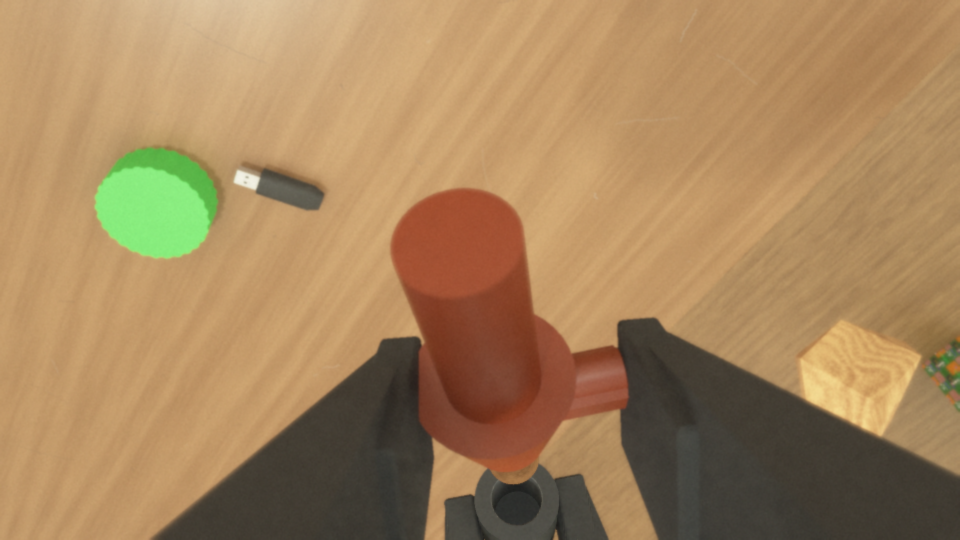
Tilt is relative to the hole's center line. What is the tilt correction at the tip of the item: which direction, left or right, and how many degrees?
Left, 4°
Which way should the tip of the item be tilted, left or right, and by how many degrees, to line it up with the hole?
Left, 4 degrees
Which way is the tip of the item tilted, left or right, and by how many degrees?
Right, 4 degrees
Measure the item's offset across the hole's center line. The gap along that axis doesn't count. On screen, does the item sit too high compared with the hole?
Yes
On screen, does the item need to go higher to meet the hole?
No
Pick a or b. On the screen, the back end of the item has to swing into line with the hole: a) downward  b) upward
a
